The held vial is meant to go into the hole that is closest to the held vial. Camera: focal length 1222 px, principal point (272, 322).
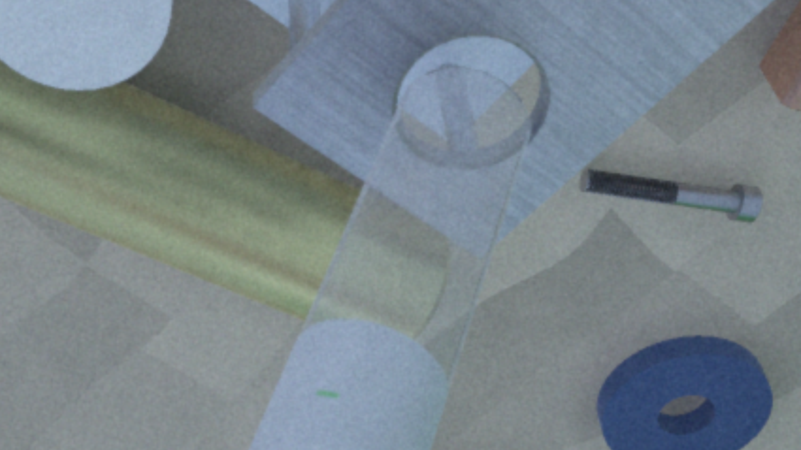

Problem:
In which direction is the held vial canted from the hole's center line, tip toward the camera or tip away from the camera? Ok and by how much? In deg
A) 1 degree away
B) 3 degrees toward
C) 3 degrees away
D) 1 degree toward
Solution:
B
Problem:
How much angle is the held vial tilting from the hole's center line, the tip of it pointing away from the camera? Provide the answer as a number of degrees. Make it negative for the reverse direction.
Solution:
-3
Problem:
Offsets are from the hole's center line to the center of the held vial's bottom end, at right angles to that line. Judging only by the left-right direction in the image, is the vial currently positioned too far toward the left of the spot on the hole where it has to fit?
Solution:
Yes
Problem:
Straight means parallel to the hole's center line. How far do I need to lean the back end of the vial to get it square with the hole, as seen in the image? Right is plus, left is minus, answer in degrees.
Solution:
21°
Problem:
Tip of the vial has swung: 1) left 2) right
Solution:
2
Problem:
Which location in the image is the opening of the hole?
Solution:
(470, 105)
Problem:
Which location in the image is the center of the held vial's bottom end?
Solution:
(465, 116)
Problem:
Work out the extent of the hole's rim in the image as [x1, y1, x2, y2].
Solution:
[397, 39, 544, 165]
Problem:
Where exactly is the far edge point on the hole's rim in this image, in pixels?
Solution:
(483, 163)
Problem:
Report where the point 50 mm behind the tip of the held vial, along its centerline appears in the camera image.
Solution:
(362, 391)
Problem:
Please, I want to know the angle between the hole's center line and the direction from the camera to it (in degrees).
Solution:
32 degrees
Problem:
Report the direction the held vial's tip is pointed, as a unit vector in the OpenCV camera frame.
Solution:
[0.33, -0.73, 0.60]
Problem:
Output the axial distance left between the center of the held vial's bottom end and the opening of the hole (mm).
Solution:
3.1 mm
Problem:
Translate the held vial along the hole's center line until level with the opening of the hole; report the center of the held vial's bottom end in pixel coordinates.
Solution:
(463, 105)
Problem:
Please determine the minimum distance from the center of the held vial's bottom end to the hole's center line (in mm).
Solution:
1.1 mm
